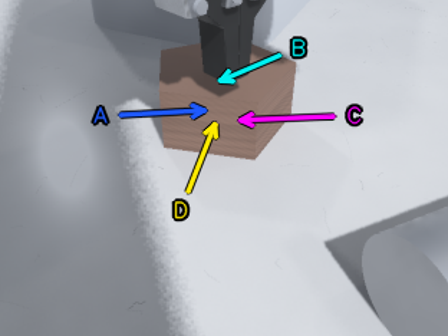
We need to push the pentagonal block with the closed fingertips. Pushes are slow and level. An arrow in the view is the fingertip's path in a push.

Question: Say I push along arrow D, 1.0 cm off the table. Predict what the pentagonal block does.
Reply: It slides along with almost no turn.
